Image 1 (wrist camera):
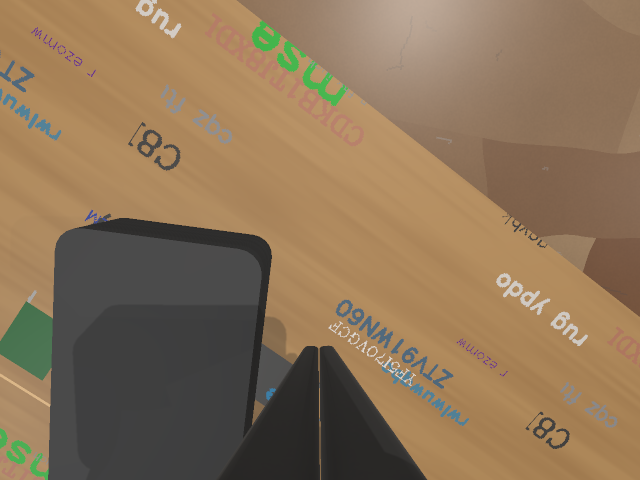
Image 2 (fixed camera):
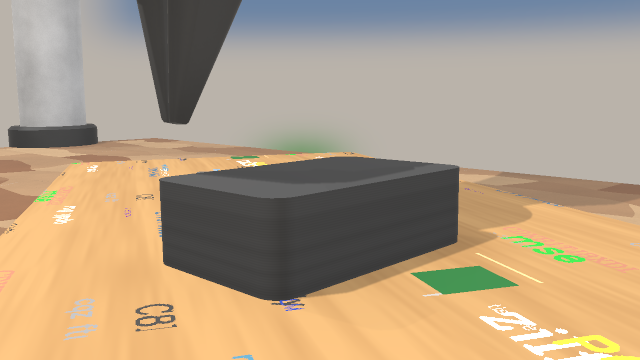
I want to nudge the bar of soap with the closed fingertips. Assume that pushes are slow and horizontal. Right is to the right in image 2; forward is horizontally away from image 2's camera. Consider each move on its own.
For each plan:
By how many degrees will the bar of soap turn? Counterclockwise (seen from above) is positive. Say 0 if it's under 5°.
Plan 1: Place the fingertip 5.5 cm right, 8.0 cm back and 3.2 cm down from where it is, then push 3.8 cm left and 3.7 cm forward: -35
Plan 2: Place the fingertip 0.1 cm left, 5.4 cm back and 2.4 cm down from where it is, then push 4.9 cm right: 26
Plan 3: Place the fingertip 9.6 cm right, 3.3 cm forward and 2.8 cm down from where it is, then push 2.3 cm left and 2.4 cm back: 0
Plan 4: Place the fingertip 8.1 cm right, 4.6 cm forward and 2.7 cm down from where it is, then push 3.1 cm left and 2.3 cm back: 11
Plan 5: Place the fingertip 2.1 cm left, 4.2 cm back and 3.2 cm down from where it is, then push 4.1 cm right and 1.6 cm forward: 0
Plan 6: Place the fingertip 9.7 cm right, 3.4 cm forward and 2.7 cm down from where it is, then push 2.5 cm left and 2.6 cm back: 0
